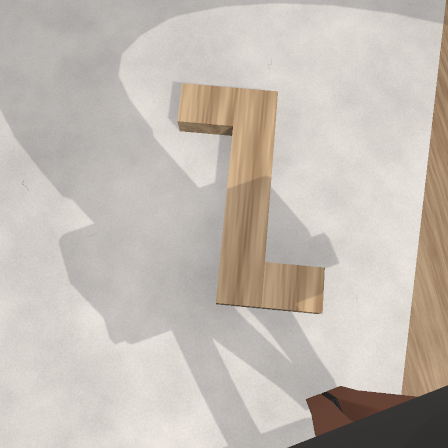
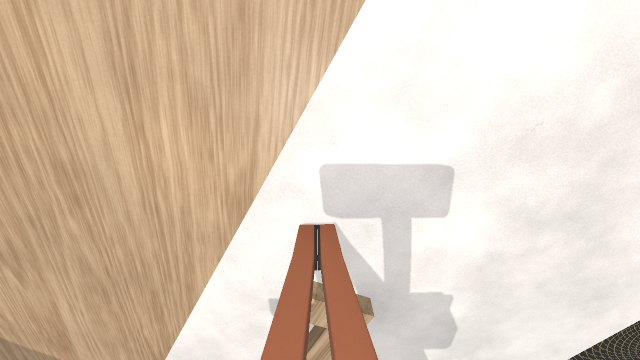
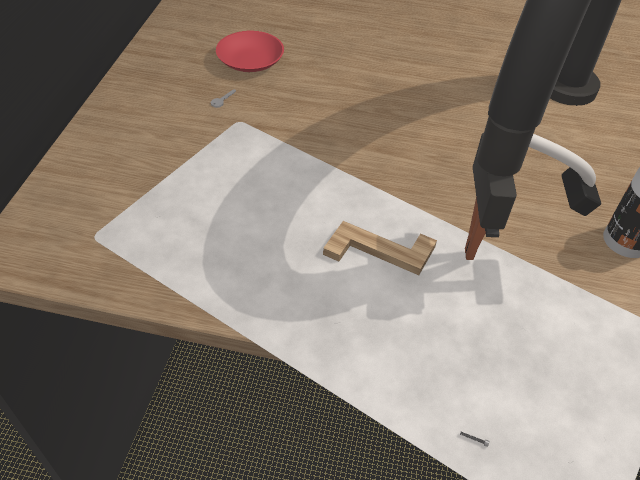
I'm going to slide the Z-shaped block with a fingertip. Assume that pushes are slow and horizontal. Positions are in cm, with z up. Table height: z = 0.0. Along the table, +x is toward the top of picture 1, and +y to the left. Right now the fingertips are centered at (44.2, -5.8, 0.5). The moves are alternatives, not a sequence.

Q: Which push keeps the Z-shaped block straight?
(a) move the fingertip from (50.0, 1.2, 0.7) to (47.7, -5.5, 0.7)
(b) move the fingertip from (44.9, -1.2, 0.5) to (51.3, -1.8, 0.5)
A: (b)

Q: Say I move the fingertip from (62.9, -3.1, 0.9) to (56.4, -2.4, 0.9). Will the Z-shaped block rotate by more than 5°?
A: No.

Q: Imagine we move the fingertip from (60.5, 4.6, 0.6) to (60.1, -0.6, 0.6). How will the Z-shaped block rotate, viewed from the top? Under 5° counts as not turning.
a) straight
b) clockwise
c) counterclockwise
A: b

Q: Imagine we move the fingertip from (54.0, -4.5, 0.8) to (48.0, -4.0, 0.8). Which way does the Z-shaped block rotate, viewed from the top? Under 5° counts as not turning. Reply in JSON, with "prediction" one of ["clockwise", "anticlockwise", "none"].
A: {"prediction": "clockwise"}

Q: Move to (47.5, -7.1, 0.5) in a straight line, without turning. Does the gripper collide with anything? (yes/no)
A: no

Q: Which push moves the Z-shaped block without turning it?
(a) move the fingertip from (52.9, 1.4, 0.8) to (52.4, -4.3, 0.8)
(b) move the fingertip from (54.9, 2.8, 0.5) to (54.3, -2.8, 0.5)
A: (b)

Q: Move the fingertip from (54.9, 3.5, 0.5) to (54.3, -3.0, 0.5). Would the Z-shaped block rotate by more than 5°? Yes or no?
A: No

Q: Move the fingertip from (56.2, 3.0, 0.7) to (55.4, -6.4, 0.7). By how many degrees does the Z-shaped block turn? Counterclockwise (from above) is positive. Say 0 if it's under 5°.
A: -48

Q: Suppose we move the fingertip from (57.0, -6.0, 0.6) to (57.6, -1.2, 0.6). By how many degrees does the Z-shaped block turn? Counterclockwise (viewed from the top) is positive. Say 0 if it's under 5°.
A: 26

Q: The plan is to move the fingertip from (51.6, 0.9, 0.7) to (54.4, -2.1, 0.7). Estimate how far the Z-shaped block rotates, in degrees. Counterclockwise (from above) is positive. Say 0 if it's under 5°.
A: 19
